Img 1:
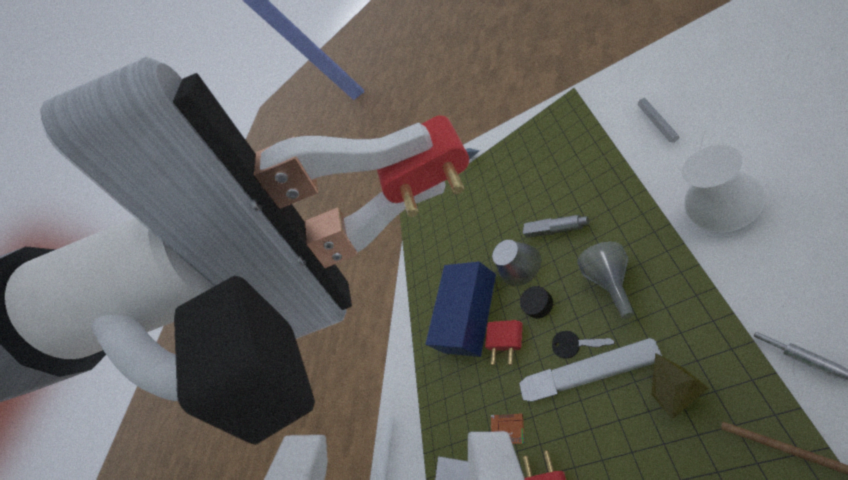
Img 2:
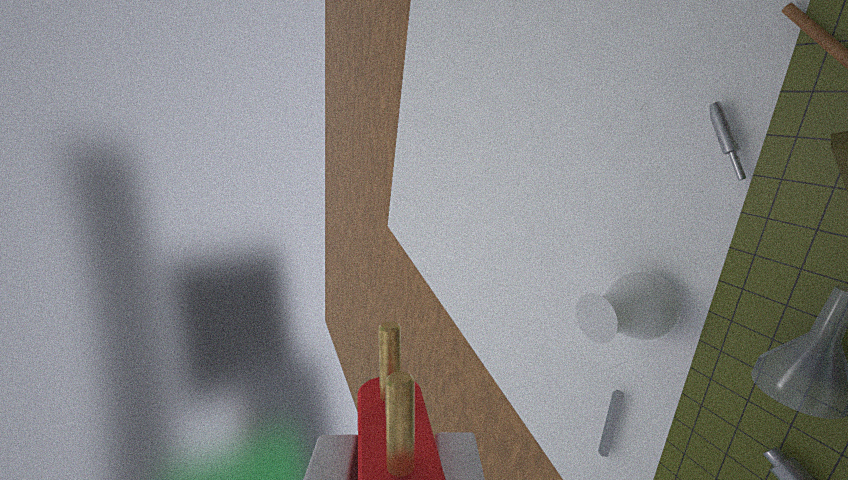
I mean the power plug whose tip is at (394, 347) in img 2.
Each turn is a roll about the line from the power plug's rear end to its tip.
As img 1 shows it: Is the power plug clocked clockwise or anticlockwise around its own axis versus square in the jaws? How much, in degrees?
Anticlockwise, 8°

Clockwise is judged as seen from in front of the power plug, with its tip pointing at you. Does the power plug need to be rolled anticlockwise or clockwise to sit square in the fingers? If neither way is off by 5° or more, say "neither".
Clockwise
